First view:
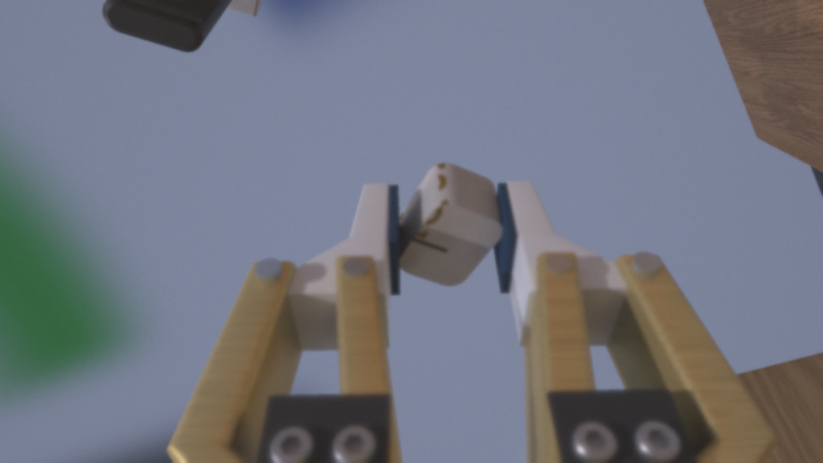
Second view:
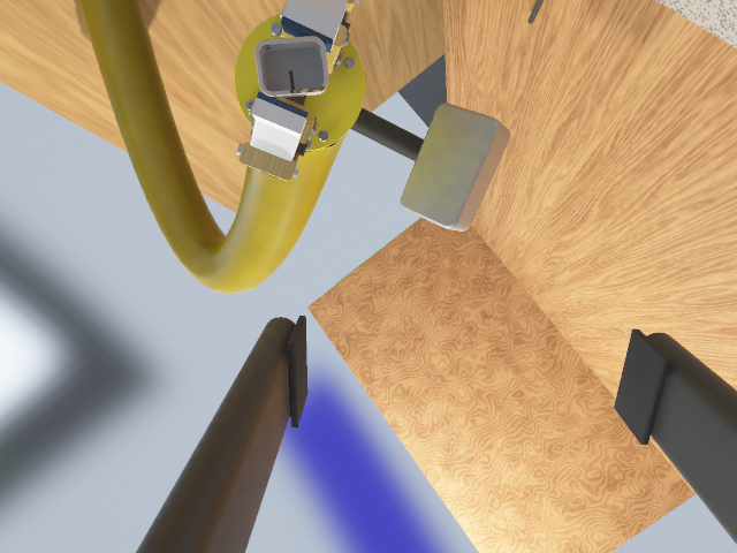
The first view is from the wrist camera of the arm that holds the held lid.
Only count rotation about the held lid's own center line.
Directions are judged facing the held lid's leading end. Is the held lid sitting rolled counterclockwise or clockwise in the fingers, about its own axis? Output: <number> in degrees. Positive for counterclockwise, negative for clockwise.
27.4
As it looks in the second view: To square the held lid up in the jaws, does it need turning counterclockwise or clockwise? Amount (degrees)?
Clockwise, 27.4 deg
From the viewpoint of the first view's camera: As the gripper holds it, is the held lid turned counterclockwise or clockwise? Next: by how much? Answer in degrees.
Clockwise, 27.4 deg
